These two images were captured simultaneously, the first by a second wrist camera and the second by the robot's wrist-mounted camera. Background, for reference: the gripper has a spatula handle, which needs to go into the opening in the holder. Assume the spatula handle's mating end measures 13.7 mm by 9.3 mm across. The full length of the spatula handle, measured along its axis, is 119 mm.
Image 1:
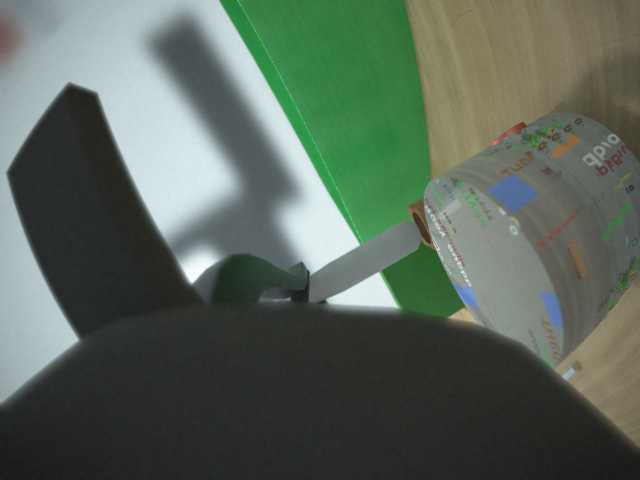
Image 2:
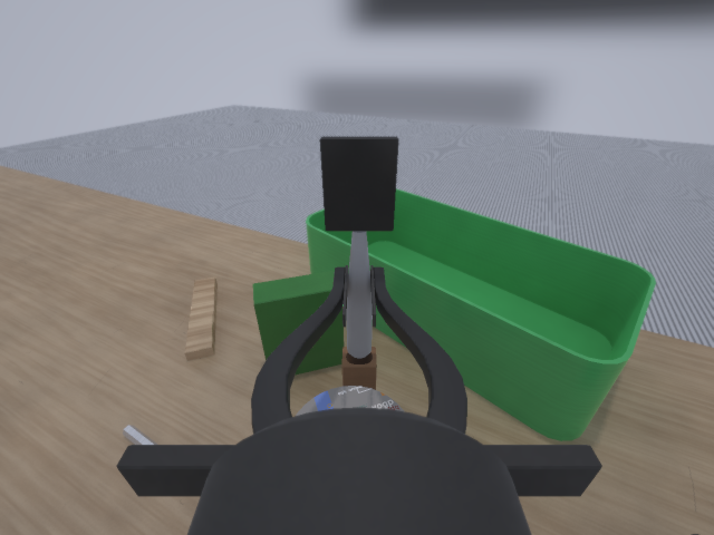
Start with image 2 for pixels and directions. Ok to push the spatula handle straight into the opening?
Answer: Yes. It's lined up and straight, so push it straight in.
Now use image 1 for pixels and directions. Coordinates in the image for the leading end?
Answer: (417, 230)
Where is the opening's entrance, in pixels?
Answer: (421, 228)
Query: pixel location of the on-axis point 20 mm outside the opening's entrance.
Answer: (381, 251)
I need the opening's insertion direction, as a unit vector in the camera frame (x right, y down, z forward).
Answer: [0.87, -0.49, -0.07]
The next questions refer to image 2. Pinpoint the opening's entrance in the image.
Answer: (359, 356)
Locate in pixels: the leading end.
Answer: (359, 354)
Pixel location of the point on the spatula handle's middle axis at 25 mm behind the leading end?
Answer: (359, 321)
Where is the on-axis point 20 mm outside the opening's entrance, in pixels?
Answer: (359, 331)
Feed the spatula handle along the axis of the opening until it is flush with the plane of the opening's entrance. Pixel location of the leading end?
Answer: (359, 356)
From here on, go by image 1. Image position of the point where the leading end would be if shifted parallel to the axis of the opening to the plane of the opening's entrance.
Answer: (421, 228)
